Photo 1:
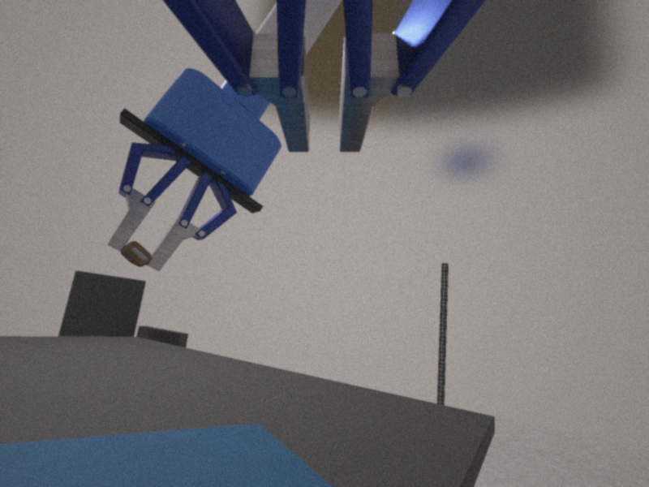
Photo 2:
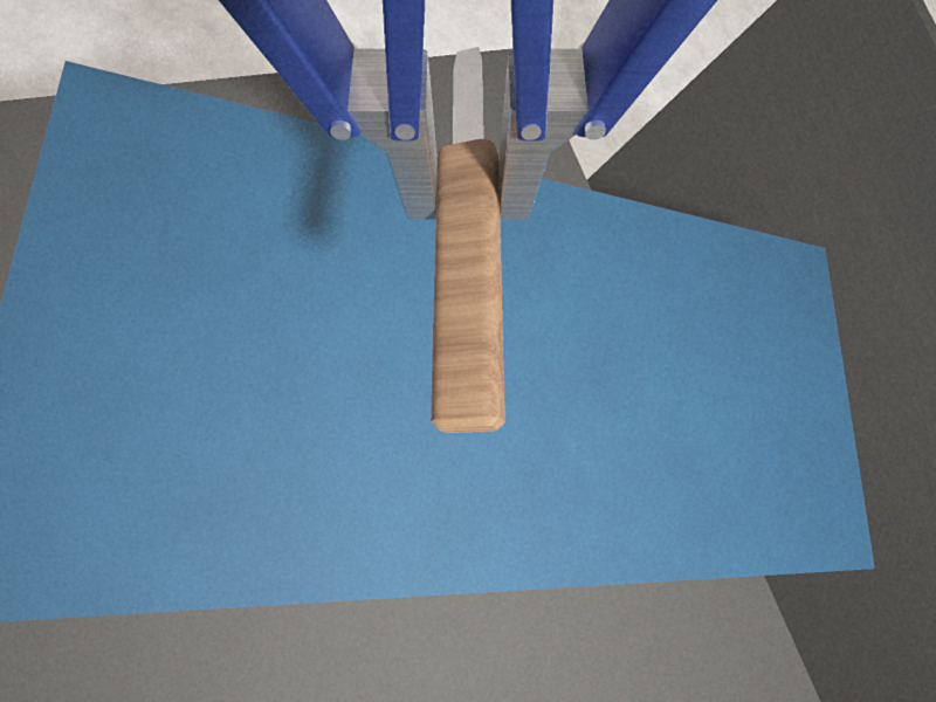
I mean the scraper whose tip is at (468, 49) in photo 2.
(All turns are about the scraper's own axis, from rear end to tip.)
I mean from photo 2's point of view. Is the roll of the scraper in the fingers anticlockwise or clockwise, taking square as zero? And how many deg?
Anticlockwise, 15°

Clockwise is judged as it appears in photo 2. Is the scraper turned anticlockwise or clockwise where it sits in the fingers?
Anticlockwise

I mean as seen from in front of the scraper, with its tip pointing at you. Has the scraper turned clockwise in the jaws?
Yes

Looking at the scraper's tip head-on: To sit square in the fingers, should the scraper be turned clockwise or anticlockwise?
Anticlockwise
